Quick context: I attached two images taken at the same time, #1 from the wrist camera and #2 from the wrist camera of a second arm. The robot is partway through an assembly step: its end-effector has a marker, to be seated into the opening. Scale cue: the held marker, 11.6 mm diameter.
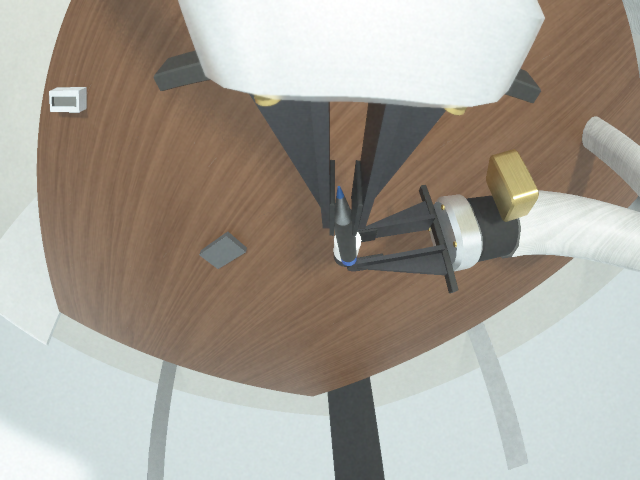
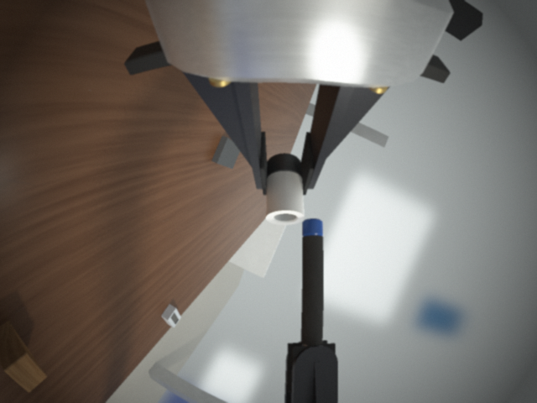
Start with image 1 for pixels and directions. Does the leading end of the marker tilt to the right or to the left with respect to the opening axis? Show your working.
Leading end at (348, 258)
50 mm back along its center line: (345, 230)
If it were straight, that would be at (354, 230)
The difference has a component of 9.6 px to the left
At about 1.79 px/mm, that's 9.6 / 1.79 = 5.4 mm
Its back end leans asin(5.4 / 50) = 6° that way, so its leading end points to the right
Final answer: Right
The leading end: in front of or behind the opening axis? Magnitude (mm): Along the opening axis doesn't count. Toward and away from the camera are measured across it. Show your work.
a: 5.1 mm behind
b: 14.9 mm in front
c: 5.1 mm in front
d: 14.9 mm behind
Image 1: leading end at (348, 258), opening at (347, 240)
Image 2: leading end at (312, 220), opening at (285, 218)
Let g be the gap along the axis, d the offset away from image 1's camera, and s the offset to the right in image 1
s ≈ 3.4 mm
In image 1 it looks -13.5 mm out along the axis: 0.39 g + 0.92 d - 0.02 s = -13.5
In image 2 it looks 1.6 mm out along the axis: 0.93 g - 0.14 d - 0.34 s = 1.6
Solving: g = 0.7 mm, d = -14.9 mm
Final answer: b
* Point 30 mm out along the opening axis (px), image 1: (350, 222)
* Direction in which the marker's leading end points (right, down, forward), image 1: [0.12, 0.36, 0.93]
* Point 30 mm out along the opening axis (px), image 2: (286, 274)
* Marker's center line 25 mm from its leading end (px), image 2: (312, 266)
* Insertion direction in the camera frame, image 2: [0.00, -0.91, 0.41]
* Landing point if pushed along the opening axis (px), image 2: (312, 219)
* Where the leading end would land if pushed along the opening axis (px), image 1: (348, 259)
